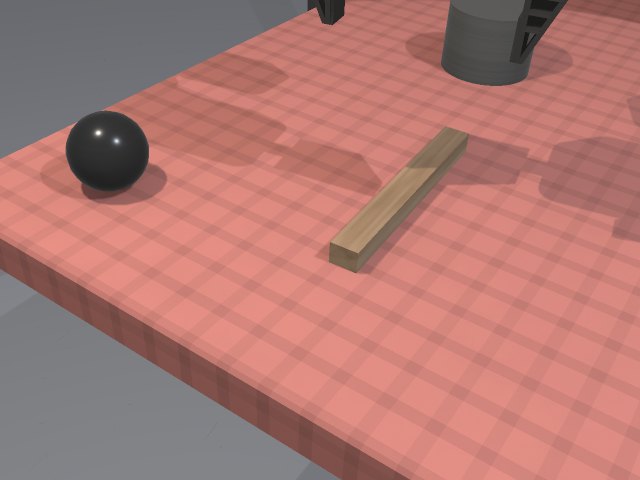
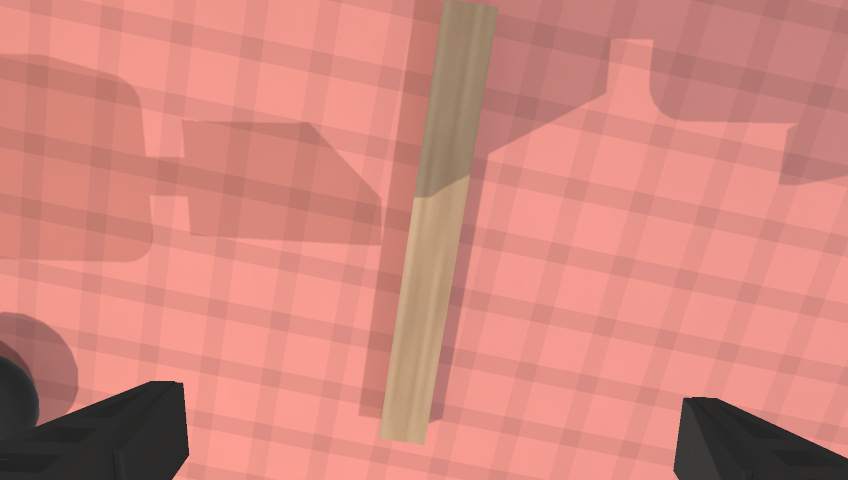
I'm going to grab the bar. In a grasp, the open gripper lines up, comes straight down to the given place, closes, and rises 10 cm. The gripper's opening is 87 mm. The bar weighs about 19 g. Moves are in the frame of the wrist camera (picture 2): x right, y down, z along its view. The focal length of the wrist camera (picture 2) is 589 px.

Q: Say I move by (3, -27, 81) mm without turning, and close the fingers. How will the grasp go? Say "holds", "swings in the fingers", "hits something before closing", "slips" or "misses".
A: misses

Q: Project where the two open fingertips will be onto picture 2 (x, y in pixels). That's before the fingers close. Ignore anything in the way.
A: (298, 254) and (575, 261)

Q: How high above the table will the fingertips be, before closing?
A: 17 mm
